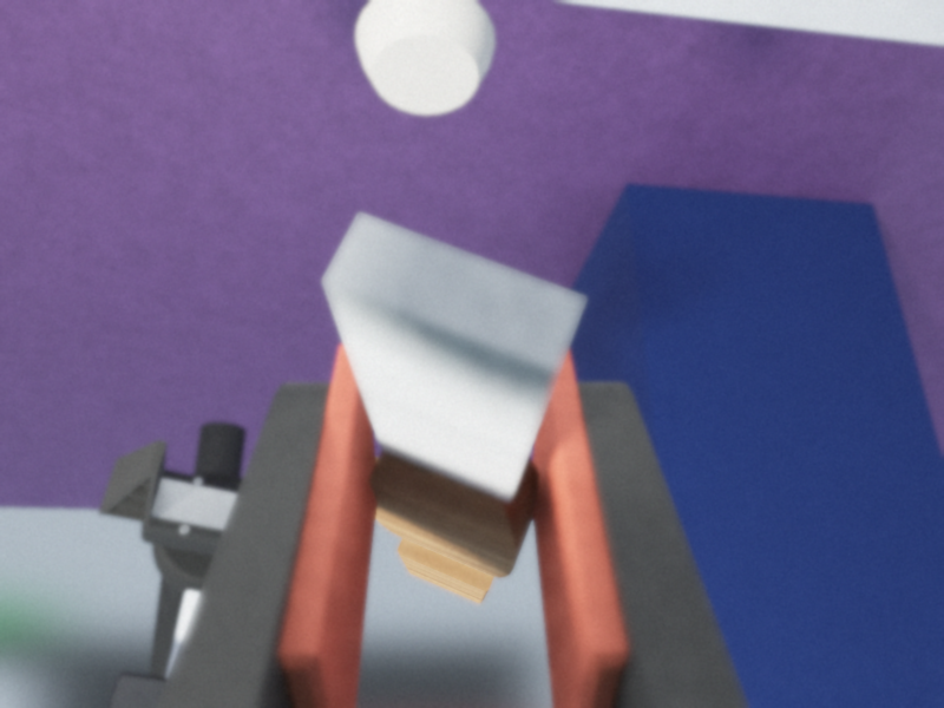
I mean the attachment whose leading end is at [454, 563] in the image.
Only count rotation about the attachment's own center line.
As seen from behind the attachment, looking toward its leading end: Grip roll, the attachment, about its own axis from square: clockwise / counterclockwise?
clockwise
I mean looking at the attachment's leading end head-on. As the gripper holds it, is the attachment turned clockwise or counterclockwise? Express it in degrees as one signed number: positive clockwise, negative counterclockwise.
-23
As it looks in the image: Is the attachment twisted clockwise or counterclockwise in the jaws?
clockwise
